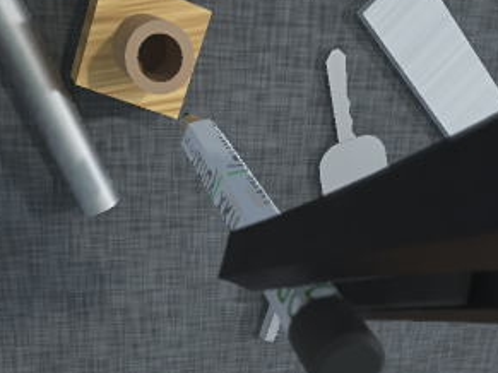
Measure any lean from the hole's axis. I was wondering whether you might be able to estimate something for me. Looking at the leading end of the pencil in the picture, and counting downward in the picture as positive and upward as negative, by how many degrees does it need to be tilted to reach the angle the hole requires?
+5.3°
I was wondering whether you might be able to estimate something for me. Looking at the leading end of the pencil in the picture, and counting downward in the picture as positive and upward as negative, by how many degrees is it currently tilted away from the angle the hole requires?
-5.3°
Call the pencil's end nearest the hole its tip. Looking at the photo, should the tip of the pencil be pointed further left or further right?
It should be pointed further left.
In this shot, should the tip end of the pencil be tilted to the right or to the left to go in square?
It should be tilted to the left.
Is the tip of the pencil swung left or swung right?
It's swung right.
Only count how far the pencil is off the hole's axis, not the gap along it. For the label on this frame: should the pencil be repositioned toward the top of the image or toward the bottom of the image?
Top
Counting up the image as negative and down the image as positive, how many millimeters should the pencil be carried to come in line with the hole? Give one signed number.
-13.2 mm
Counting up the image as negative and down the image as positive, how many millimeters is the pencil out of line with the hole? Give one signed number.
+13.2 mm
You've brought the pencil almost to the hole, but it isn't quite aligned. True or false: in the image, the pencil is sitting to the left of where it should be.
False
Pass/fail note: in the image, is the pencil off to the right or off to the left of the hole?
Off to the right
